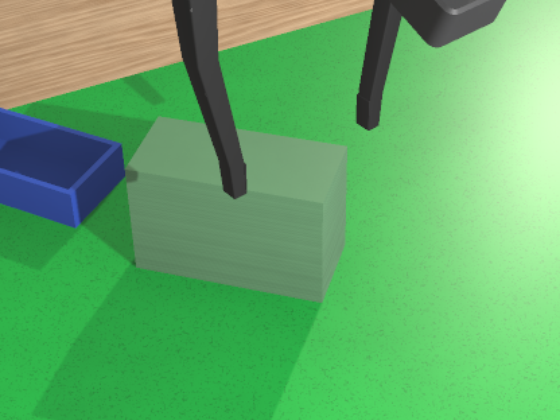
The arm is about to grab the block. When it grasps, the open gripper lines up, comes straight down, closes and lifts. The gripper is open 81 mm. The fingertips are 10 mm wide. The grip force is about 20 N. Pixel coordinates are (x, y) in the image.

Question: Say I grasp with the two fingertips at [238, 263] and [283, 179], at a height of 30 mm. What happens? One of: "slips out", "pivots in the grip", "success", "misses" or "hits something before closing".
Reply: success
